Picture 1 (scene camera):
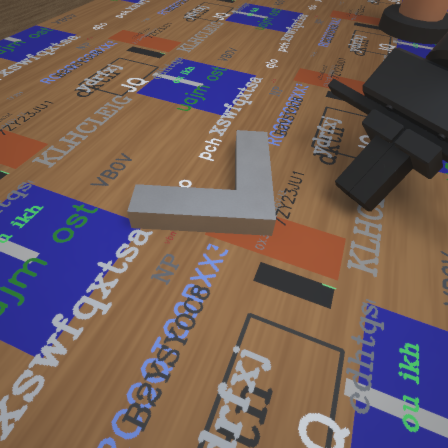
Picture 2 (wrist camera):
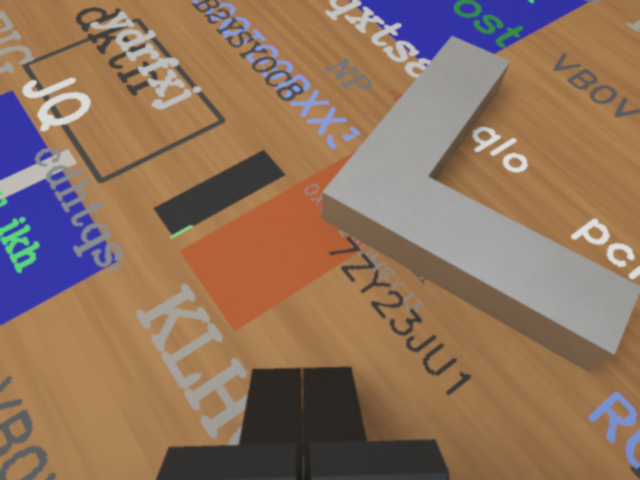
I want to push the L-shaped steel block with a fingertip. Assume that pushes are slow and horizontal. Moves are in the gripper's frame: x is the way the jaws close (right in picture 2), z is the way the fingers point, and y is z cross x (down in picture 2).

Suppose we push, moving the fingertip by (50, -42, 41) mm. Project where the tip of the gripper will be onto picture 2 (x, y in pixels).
(466, 205)

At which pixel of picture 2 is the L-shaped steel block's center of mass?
(454, 189)

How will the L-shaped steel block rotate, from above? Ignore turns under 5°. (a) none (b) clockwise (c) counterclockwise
c

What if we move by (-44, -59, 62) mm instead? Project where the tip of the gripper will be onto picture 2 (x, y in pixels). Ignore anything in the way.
(165, 148)
